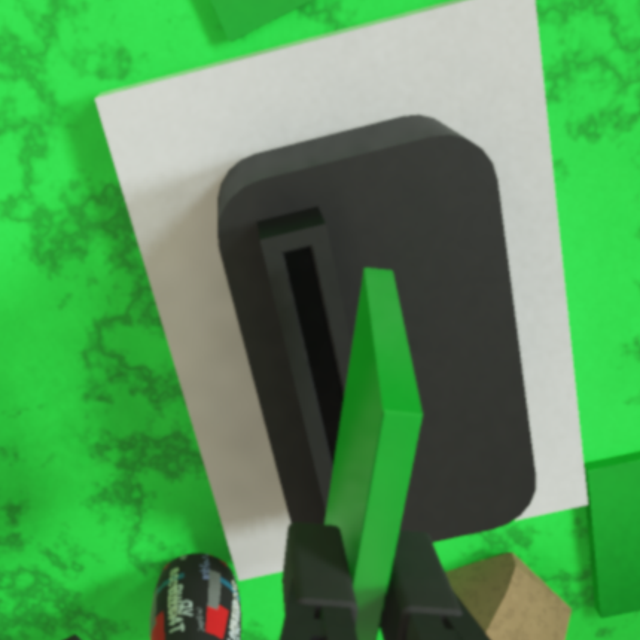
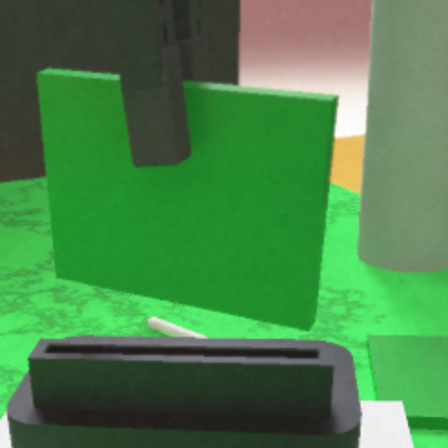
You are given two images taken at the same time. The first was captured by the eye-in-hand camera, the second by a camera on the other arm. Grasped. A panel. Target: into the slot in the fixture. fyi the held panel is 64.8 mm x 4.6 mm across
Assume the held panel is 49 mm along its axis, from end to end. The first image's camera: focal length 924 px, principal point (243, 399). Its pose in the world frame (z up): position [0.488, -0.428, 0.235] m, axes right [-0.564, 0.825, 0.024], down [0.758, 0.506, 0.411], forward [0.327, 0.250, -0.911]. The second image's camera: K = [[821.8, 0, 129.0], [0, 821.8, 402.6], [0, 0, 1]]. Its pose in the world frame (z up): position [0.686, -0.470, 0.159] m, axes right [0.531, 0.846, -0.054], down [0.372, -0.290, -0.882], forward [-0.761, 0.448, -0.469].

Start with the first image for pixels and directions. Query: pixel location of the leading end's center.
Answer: (350, 441)
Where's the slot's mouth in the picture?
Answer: (333, 413)
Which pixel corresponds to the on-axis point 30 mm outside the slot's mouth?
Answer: (355, 492)
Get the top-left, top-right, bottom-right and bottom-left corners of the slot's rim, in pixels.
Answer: (283, 253), (310, 247), (377, 550), (353, 555)
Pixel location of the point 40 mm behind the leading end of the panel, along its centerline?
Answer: (359, 586)
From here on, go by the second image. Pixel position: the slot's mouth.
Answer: (178, 350)
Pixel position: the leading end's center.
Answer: (177, 299)
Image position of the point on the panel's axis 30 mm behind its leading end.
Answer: (177, 173)
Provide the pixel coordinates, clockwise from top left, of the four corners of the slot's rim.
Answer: (49, 343), (317, 349), (318, 358), (44, 352)
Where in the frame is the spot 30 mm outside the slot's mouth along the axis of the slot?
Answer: (175, 228)
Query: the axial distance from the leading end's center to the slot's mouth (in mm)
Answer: 12.6 mm
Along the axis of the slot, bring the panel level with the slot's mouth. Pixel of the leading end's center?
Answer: (179, 348)
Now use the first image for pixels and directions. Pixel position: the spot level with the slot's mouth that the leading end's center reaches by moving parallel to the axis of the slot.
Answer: (341, 411)
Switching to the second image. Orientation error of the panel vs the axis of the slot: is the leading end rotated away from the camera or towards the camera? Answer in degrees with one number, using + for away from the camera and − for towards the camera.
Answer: 6
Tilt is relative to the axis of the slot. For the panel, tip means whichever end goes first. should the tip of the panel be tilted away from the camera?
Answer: no
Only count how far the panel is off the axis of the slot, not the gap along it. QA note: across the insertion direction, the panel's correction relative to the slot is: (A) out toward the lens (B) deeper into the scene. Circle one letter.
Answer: A
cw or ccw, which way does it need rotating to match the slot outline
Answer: ccw
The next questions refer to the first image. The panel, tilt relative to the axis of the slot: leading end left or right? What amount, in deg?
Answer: right, 6 degrees
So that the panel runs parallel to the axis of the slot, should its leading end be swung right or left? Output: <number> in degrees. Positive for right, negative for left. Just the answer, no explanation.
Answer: -6
